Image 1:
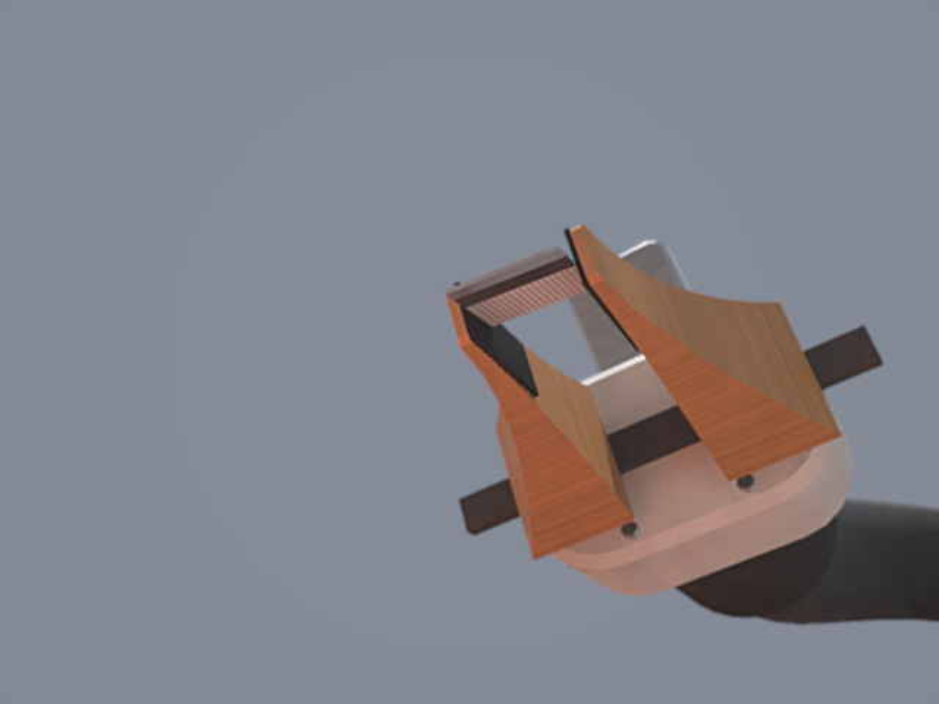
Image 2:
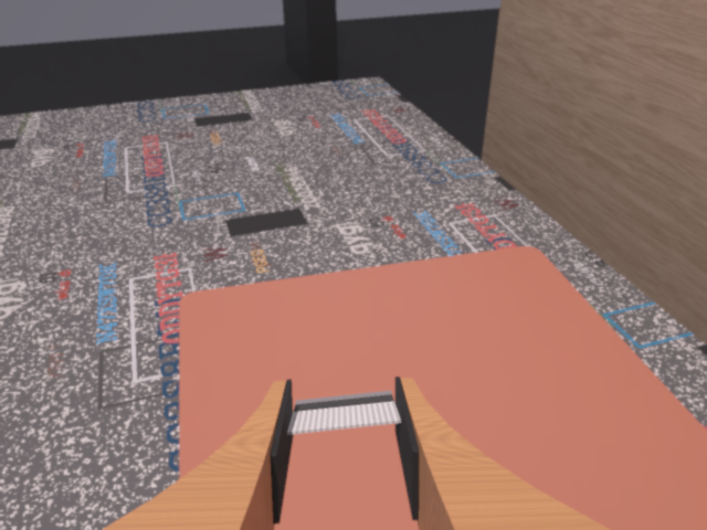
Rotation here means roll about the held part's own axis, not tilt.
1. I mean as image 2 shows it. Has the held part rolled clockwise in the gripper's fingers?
No

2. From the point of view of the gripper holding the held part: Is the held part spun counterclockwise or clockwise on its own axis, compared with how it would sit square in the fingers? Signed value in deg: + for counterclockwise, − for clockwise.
+5

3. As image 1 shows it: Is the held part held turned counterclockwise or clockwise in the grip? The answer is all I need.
Clockwise
